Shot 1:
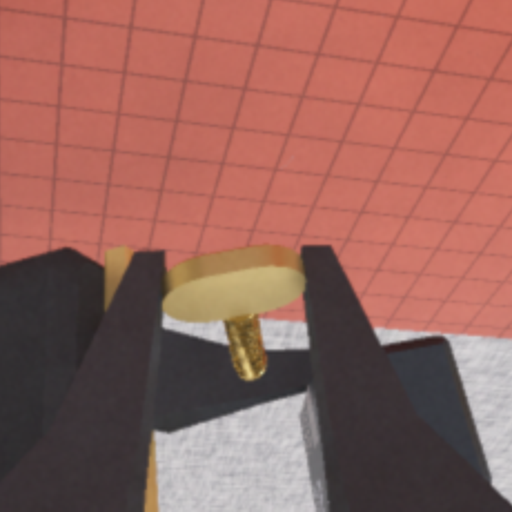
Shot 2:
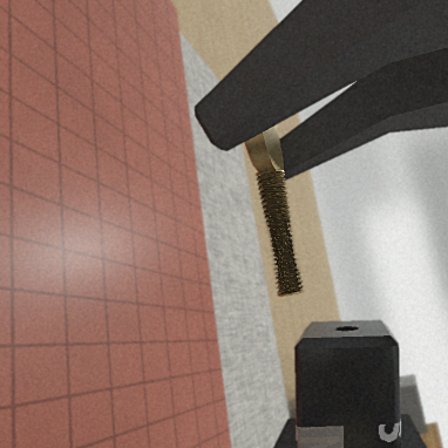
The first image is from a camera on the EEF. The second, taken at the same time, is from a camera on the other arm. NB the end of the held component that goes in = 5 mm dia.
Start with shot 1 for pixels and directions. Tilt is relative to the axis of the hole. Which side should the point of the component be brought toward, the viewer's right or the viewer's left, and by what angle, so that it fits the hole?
The viewer's left, 4°
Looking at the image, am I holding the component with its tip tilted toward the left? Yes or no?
No
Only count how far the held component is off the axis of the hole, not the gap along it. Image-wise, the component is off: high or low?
High
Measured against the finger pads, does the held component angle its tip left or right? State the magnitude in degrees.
right, 5°
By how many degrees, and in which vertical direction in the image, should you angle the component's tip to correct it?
7° up
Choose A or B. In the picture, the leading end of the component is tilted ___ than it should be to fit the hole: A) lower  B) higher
A
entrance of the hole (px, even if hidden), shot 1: (395, 419)
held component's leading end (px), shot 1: (250, 362)
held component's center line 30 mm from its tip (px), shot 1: (231, 272)
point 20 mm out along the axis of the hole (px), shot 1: (418, 395)
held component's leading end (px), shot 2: (291, 293)
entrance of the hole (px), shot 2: (346, 328)
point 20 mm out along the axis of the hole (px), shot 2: (344, 243)
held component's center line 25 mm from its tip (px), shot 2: (265, 146)
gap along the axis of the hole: 10.5 mm
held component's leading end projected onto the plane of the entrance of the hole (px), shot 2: (292, 354)
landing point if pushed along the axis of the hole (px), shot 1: (250, 377)
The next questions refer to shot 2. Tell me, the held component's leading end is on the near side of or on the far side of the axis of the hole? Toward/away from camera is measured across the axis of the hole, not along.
near side
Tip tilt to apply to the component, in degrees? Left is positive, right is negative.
+8°
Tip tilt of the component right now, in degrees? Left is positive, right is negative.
-8°
